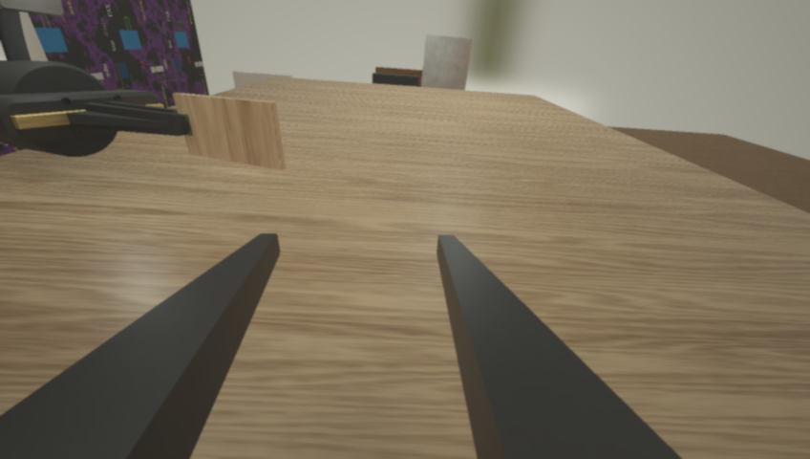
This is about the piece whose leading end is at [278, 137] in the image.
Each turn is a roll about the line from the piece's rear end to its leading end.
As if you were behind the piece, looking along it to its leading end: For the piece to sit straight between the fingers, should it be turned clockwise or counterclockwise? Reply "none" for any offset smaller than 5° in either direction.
none
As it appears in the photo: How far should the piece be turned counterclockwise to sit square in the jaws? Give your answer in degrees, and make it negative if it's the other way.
-3
